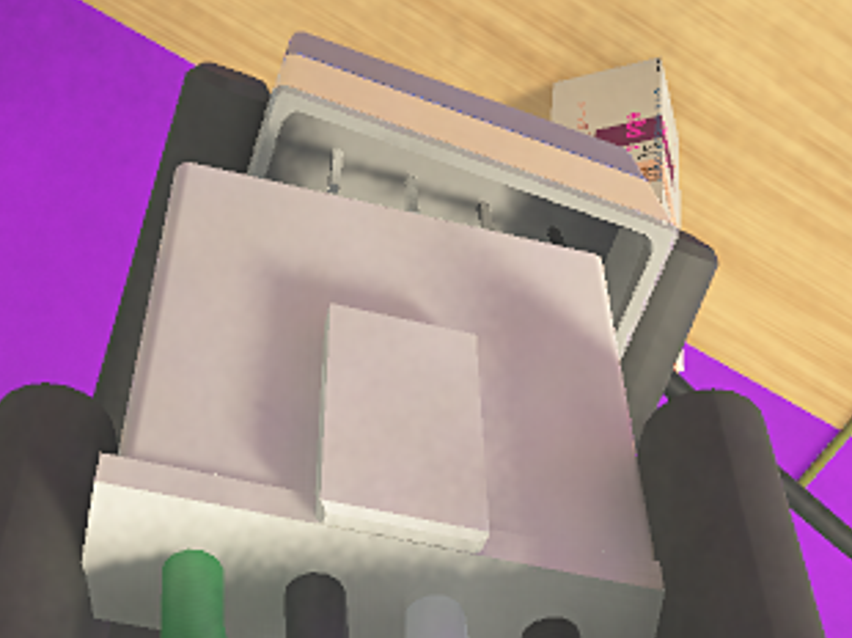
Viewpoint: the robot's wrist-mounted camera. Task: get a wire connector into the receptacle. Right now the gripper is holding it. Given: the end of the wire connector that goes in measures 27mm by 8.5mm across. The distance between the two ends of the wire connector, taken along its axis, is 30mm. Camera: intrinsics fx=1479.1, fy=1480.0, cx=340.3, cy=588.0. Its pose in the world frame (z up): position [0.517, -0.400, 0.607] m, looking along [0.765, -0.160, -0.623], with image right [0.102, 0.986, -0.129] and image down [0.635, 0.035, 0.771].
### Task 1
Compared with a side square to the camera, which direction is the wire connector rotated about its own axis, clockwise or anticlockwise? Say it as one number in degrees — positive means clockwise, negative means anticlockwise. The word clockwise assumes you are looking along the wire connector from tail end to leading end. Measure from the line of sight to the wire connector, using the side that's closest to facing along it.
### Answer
14

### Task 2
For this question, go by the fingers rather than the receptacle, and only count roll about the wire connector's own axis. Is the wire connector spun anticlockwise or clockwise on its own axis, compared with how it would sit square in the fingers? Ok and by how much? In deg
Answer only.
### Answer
14 deg clockwise

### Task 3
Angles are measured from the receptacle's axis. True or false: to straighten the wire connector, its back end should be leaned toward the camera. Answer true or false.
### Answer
true

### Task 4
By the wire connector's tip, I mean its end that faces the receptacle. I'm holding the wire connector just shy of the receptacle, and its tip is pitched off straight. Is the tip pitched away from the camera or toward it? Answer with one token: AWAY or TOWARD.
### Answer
TOWARD

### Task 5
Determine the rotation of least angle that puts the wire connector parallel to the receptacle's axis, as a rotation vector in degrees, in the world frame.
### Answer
[-1, -16, 2]

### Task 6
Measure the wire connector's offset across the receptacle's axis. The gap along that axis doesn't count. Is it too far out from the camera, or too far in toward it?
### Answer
Too far in toward the camera, 2.2 mm.

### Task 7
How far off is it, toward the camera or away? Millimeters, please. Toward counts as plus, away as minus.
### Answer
+2.2 mm

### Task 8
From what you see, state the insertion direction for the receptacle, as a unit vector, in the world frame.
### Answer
[0.36, -0.13, -0.92]

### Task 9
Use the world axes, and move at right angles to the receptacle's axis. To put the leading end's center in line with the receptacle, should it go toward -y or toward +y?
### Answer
+y

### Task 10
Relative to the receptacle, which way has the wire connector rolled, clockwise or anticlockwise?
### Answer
anticlockwise

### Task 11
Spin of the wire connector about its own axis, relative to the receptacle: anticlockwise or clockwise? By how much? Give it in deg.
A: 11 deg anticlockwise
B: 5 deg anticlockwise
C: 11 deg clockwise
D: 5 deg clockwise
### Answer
B

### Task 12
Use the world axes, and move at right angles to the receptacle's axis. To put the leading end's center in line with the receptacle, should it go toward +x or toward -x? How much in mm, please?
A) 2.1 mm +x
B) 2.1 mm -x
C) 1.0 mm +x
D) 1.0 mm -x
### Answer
A

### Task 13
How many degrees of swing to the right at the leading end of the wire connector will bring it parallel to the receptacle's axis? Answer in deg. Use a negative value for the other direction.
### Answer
-1

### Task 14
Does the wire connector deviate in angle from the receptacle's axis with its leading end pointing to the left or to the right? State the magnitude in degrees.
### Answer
1 deg right

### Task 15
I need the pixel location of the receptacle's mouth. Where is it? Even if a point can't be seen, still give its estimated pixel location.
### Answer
(452, 235)

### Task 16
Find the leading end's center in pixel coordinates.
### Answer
(378, 264)

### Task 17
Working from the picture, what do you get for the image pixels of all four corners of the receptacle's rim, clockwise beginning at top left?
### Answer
(287, 106), (658, 239), (605, 355), (247, 232)

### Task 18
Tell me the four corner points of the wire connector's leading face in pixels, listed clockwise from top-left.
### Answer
(177, 157), (605, 254), (560, 361), (156, 275)

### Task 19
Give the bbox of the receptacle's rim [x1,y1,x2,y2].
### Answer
[247, 106, 658, 355]

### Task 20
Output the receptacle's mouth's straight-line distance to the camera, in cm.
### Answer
10.8 cm

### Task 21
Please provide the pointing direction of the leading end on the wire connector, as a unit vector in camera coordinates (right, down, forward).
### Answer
[0.02, -0.71, 0.70]

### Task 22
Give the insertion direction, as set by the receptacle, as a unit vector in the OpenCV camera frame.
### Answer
[0.03, -0.49, 0.87]

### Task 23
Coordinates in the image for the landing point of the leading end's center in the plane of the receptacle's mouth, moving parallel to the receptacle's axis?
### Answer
(379, 210)

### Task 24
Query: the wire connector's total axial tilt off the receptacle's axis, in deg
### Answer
16
